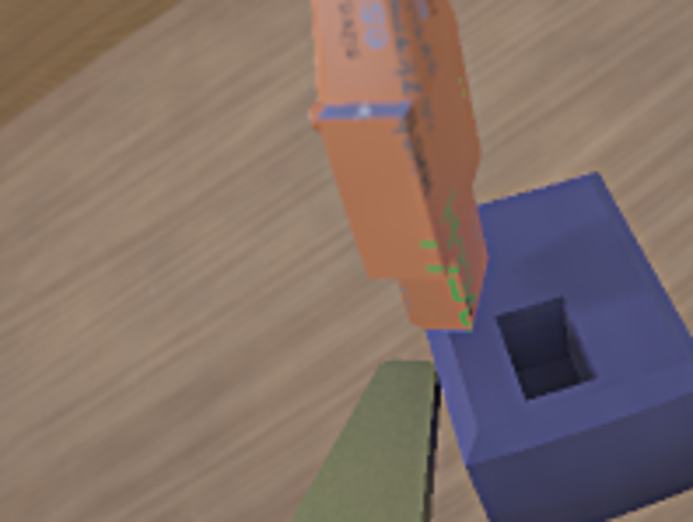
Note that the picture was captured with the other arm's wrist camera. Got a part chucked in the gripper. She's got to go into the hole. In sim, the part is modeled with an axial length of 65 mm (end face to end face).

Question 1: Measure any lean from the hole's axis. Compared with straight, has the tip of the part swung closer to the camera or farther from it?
closer
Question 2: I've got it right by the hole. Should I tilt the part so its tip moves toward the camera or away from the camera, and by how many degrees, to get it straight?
Tip away from the camera, 8°
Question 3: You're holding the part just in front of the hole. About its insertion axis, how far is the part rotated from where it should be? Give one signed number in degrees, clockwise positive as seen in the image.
+23°
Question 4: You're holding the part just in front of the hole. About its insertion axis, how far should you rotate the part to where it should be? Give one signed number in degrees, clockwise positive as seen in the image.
-23°
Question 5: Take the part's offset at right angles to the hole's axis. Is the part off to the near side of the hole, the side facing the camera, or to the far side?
far
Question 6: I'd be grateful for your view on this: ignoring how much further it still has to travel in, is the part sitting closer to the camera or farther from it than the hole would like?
farther
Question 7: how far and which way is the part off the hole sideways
7.7 mm left
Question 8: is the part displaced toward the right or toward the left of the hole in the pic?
toward the left
